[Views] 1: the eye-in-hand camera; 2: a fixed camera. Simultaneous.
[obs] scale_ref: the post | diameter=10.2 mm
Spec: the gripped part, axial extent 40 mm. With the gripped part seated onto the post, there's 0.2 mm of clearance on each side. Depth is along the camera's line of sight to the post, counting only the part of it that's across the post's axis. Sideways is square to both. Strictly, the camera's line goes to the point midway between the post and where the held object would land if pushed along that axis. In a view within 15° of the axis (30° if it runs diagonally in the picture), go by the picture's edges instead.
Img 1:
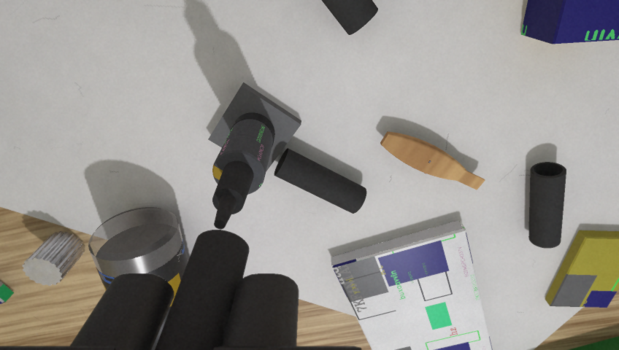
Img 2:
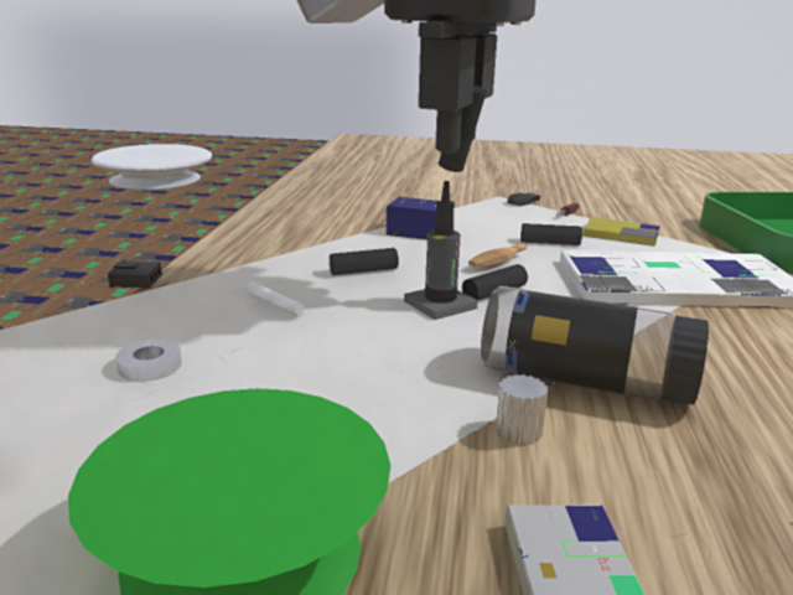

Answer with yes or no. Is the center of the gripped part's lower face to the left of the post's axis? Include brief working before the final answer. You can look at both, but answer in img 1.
Leading end at [223, 245], post at [219, 224]
Gap along the axis ≈ 6.9 mm
Pushed straight on, it lands at [228, 228]
Its miss has a component of 9.8 px to the right
Scale that way ≈ 3.83 px/mm
Offset = 9.8 / 3.83 = 2.6 mm
Answer: No
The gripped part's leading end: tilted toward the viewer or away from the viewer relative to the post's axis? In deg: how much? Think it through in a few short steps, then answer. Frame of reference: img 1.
If it were straight, the gripped part would be seen about 42° from end-on
It's seen about 57° from end-on
Its rear end leans 57 - 42 = 15° away from the viewer, so its leading end points toward the viewer
Answer: Toward, 15 deg
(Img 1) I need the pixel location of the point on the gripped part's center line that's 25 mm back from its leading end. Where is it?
[191, 349]
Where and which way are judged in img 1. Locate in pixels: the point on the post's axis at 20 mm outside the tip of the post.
[198, 281]
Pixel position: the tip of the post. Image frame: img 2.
[446, 181]
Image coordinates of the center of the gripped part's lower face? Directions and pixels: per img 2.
[450, 166]
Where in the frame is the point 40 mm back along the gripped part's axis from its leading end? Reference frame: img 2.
[473, 88]
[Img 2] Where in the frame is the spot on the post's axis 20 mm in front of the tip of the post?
[448, 141]
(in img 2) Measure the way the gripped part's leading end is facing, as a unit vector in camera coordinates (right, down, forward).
[-0.22, 0.82, 0.52]
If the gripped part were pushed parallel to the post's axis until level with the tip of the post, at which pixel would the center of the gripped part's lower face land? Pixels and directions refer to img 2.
[450, 180]
